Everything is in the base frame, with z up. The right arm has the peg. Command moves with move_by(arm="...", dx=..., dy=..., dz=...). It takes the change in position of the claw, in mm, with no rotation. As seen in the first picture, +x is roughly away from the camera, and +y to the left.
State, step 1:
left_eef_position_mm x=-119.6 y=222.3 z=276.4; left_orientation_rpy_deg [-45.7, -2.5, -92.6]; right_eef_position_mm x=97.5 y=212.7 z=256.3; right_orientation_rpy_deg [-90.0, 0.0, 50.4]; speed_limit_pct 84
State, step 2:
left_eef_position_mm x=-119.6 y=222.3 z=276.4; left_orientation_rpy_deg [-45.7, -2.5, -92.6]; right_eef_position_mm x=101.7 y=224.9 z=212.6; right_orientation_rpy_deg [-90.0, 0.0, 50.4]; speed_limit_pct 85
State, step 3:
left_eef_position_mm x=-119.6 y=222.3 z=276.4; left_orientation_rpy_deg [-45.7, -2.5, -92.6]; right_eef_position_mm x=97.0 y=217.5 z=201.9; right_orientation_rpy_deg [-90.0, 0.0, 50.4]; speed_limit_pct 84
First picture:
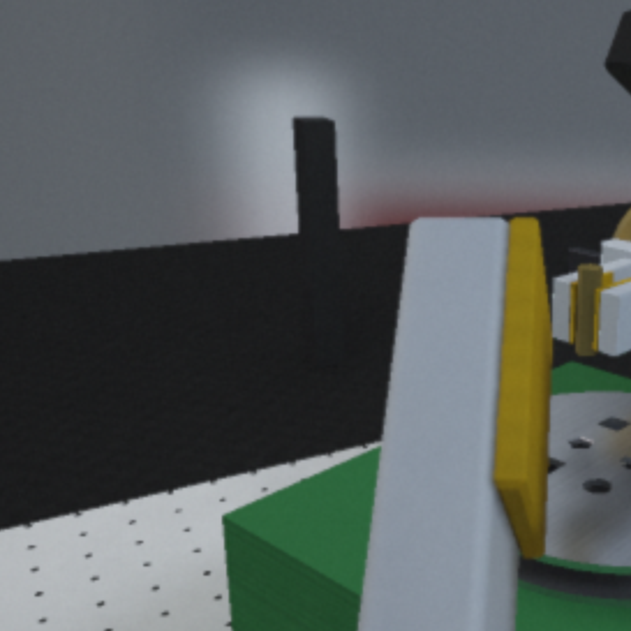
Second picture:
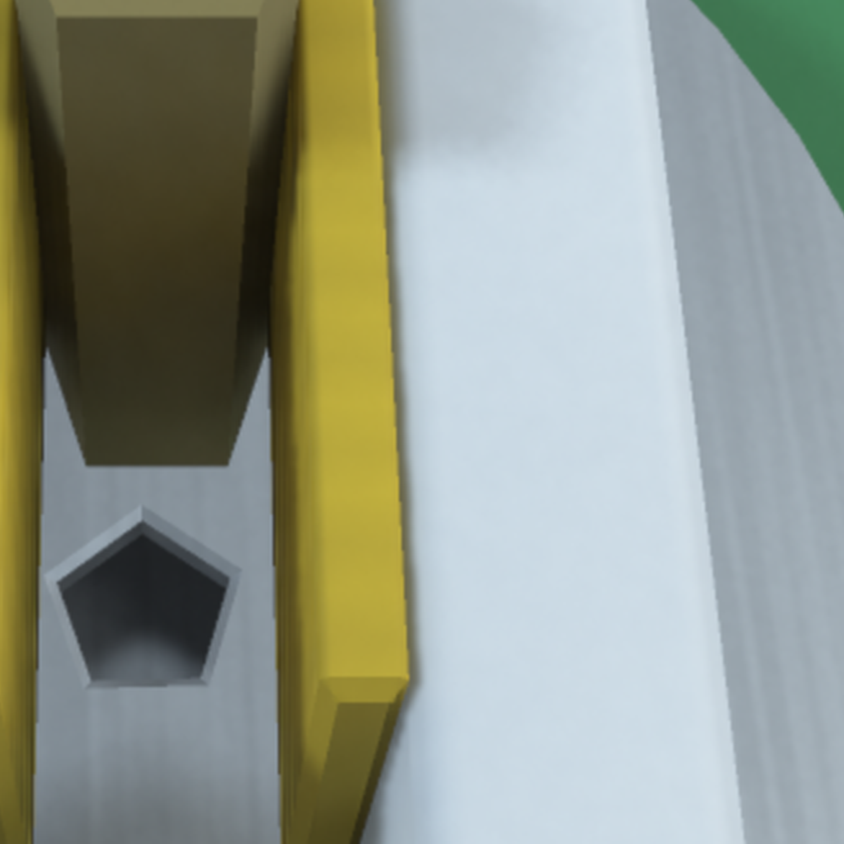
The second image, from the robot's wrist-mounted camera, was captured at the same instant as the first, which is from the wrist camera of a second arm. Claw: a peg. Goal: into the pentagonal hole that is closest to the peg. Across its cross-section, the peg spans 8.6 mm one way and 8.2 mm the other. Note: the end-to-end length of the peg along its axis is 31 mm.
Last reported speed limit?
84%
